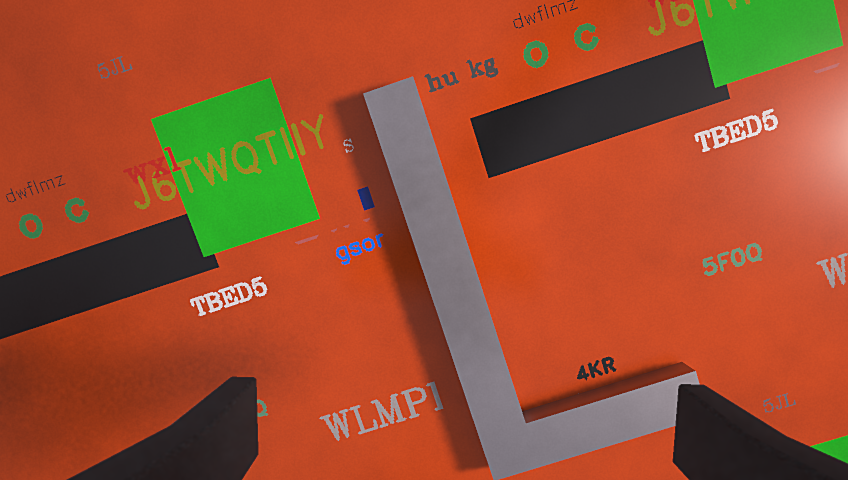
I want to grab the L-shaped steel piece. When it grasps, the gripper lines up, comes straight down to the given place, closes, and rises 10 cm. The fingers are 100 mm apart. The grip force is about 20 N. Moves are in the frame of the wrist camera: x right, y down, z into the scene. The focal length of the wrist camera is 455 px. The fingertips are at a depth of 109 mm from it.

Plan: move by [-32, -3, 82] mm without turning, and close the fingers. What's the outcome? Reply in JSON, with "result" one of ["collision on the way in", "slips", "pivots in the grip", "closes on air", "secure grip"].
{"result": "collision on the way in"}
